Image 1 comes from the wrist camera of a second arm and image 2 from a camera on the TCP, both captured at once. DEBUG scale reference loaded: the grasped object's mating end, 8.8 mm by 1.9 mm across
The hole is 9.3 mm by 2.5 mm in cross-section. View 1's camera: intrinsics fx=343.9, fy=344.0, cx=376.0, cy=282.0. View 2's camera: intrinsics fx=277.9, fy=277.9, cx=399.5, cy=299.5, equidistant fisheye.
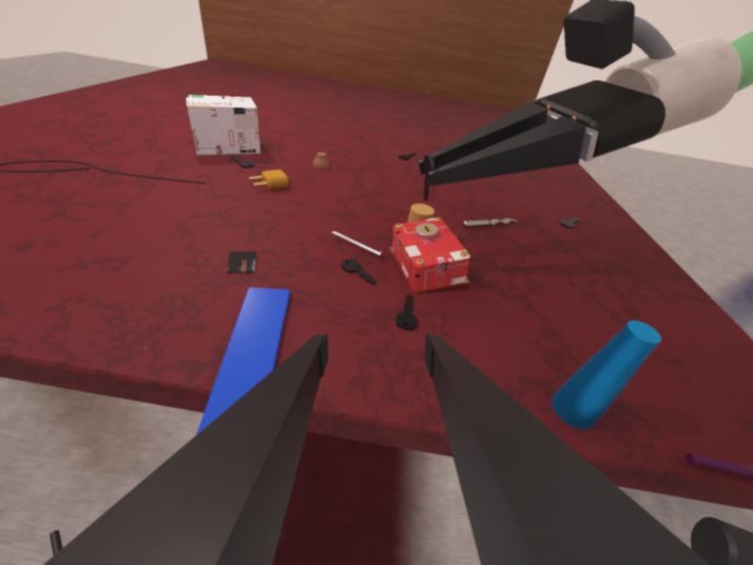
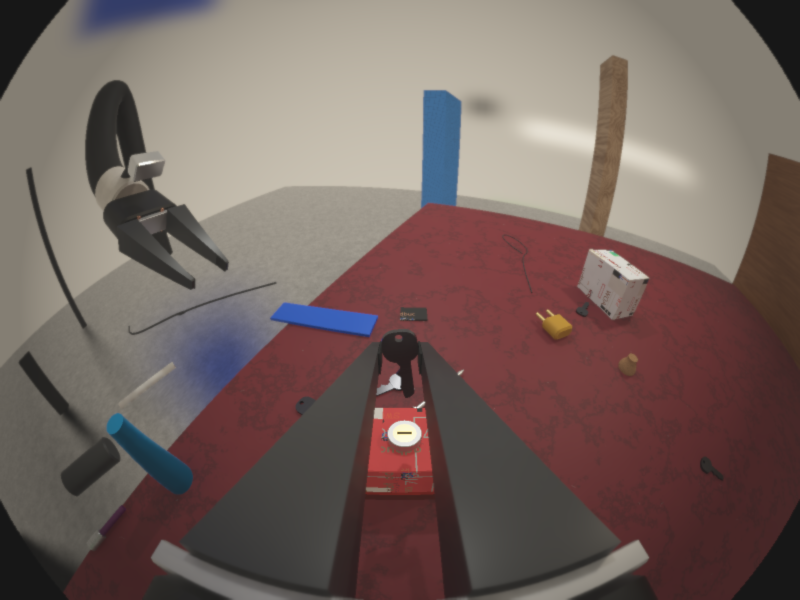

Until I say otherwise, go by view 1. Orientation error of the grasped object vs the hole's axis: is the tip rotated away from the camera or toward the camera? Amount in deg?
Away, 8°
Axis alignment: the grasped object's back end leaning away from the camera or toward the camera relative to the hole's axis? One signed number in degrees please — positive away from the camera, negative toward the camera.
-8
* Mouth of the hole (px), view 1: [426, 229]
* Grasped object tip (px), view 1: [425, 200]
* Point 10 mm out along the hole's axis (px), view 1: [427, 220]
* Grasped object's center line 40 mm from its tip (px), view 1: [429, 161]
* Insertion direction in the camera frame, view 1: [0.02, 0.75, 0.66]
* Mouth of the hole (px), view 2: [404, 433]
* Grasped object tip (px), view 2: [407, 396]
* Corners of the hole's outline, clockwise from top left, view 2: [397, 431], [411, 431], [412, 434], [397, 434]
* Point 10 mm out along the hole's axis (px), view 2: [404, 423]
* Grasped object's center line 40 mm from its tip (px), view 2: [398, 336]
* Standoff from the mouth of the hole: 30.7 mm
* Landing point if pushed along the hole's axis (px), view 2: [406, 429]
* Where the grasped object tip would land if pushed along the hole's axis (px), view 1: [423, 228]
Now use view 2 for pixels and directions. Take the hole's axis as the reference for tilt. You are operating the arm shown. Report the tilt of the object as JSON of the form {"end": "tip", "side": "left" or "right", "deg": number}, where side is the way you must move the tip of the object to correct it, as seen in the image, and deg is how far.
{"end": "tip", "side": "left", "deg": 7}
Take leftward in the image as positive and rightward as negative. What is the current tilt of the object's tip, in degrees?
-7°
